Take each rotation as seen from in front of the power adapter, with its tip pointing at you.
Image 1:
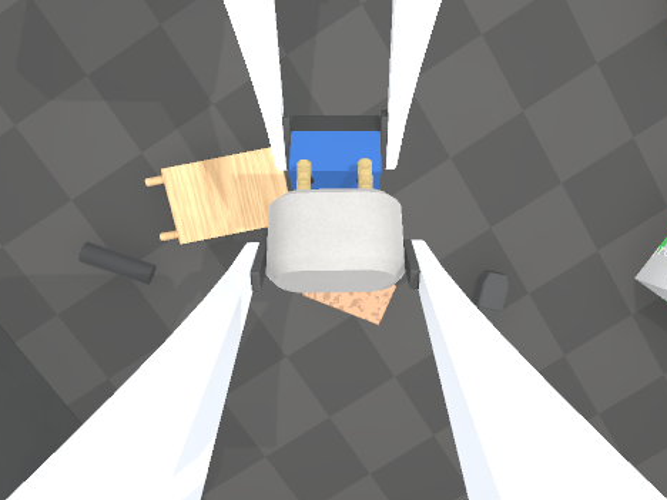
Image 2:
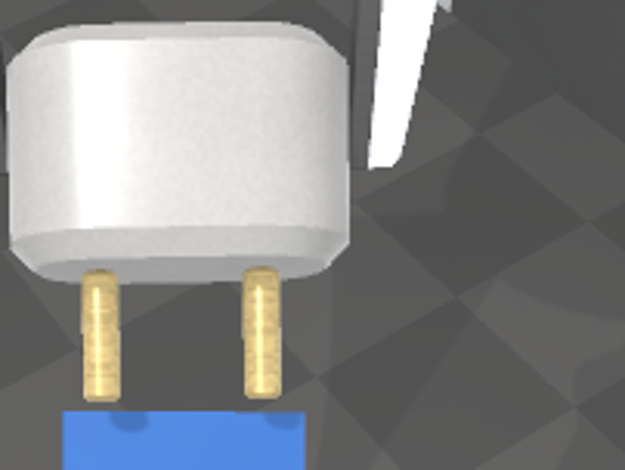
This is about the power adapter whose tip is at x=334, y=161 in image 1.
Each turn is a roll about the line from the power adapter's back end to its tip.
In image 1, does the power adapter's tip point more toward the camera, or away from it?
away
